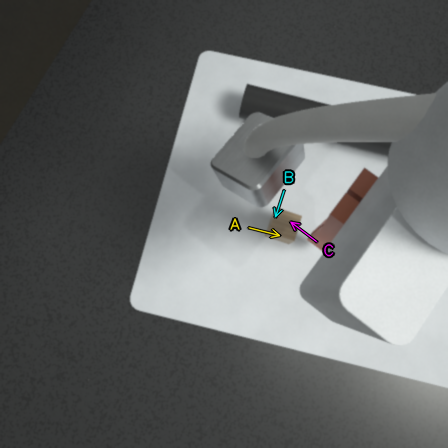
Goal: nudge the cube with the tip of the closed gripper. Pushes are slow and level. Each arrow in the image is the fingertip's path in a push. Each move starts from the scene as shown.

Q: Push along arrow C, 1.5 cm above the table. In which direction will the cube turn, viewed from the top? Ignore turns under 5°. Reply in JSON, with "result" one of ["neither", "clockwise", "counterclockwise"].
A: {"result": "counterclockwise"}

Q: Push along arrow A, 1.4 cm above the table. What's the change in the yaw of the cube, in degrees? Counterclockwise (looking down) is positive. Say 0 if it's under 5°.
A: 51
